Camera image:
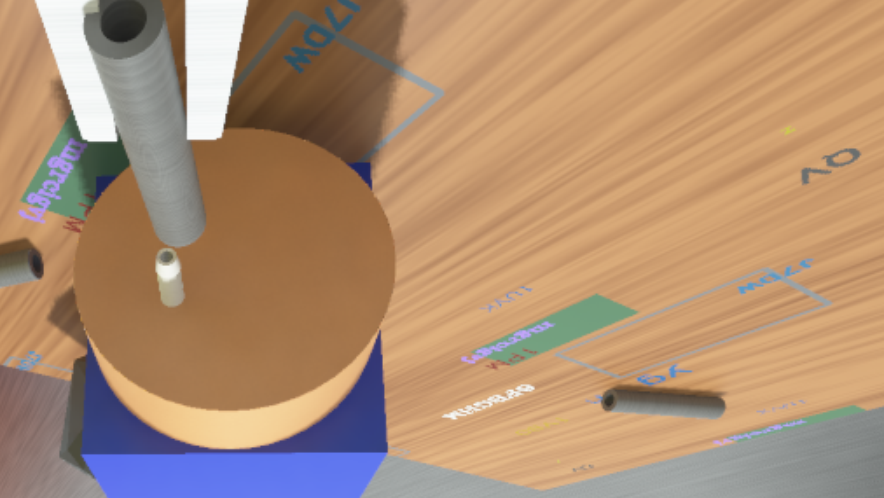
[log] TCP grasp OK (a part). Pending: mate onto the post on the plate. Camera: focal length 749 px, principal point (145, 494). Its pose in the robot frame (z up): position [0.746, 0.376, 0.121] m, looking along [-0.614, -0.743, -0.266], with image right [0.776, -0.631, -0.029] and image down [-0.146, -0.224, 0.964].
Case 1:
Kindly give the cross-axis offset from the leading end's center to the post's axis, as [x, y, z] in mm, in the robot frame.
[-2.5, 1.6, 0.0]
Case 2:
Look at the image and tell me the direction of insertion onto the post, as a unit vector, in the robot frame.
[-0.54, -0.84, 0.00]
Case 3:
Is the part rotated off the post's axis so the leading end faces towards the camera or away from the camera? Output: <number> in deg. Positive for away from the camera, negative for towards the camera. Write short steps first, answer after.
If it were straight, the part would be seen about 36° from end-on
It's seen about 28° from end-on
Its back end leans 36 - 28 = 8° towards the camera, so its leading end points away from the camera
Final answer: 8
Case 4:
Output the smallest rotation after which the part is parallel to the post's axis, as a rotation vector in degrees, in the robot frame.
[-7, 5, -4]
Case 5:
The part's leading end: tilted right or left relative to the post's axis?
right
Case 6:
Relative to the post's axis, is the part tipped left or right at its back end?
left
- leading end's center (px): (180, 222)
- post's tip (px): (166, 256)
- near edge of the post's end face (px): (167, 265)
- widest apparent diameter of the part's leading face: 54 px
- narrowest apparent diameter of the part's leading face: 49 px
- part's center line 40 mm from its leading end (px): (132, 52)
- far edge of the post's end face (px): (165, 248)
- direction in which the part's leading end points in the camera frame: [0.18, 0.12, 0.98]
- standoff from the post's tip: 9.7 mm
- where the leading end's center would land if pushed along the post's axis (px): (183, 256)
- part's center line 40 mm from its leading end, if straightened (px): (155, 2)
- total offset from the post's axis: 3.0 mm
